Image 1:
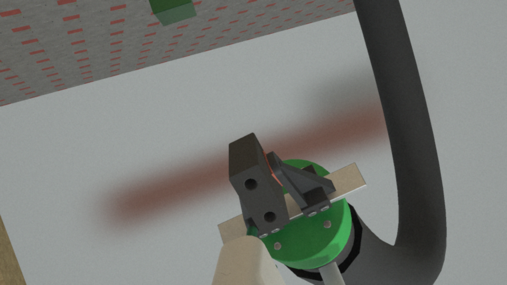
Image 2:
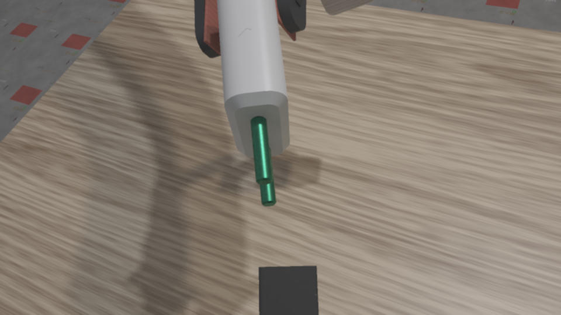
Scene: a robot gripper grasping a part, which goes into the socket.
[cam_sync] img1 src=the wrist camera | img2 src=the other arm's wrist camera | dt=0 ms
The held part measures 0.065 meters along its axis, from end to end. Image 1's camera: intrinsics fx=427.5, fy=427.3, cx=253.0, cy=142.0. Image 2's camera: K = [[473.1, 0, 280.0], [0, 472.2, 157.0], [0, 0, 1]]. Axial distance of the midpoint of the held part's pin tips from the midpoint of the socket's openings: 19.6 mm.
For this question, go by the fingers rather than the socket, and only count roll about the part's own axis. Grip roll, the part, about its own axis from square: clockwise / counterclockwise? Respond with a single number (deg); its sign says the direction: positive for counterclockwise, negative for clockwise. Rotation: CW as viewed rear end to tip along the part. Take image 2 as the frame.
24.6

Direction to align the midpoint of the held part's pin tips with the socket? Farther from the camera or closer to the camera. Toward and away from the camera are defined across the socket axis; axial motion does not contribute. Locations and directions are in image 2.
Farther

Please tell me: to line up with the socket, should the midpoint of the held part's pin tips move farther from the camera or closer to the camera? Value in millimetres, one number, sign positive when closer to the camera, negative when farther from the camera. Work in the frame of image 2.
-9.2

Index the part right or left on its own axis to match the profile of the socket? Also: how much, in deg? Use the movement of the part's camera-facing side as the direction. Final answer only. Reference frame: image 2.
0.9° right

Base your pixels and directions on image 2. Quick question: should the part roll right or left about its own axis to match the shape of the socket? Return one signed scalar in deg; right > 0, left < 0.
0.9

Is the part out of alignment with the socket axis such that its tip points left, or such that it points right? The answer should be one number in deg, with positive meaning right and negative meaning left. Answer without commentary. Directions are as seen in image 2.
4.8

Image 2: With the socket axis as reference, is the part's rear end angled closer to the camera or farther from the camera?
Farther

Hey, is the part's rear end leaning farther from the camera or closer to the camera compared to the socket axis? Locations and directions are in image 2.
Farther
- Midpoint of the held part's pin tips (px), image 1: (262,248)
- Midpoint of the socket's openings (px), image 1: (260,201)
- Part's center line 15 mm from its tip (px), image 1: (260,271)
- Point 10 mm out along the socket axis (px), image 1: (262,213)
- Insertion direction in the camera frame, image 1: [-0.06, -0.40, 0.91]
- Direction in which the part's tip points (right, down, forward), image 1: [0.08, -0.34, 0.94]
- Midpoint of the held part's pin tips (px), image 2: (267,194)
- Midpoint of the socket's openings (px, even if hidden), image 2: (287,269)
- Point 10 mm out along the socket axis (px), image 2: (286,233)
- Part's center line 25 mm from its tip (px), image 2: (258,113)
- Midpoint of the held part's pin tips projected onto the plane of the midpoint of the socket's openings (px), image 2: (268,268)
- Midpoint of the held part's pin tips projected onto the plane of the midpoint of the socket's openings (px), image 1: (259,221)
